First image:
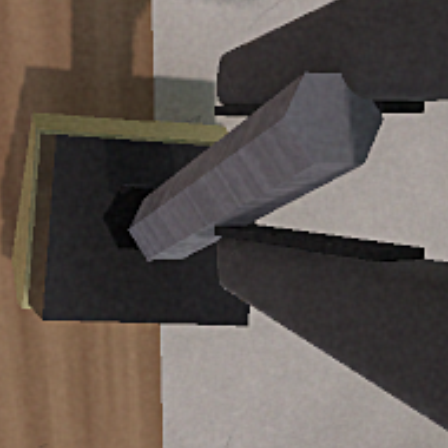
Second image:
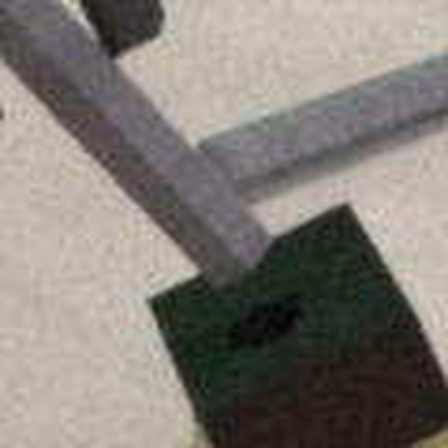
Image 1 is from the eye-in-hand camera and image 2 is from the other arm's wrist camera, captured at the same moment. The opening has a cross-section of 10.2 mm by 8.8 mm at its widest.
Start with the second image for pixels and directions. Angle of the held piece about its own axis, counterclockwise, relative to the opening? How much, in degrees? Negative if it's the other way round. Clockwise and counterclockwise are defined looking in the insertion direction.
+4
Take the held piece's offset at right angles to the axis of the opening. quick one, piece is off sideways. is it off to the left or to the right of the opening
to the right
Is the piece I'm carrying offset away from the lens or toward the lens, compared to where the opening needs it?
It's offset away from the lens.
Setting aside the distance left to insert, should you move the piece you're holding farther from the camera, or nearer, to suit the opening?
Nearer
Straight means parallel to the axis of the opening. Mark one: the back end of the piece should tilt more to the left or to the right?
right
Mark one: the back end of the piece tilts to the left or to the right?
left
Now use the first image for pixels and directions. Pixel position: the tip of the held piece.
(162, 228)
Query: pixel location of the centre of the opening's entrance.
(139, 218)
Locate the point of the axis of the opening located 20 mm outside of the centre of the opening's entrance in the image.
(176, 230)
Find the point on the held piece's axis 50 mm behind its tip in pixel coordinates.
(301, 139)
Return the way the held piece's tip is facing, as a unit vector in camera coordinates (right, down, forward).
[-0.28, 0.25, 0.93]
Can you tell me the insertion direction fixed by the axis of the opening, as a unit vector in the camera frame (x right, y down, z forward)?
[-0.27, 0.00, 0.96]
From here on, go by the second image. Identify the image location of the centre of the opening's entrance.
(264, 321)
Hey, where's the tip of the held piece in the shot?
(238, 255)
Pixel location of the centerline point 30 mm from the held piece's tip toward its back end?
(56, 58)
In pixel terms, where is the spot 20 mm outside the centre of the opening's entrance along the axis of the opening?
(188, 171)
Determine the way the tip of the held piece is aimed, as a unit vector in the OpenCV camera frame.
[0.54, 0.63, 0.56]
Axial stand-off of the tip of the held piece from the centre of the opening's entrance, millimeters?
8 mm
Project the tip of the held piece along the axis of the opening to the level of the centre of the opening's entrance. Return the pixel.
(268, 313)
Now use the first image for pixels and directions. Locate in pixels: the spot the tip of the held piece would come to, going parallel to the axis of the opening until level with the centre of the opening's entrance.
(148, 224)
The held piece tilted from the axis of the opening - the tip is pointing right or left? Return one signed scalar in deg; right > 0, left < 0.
-1
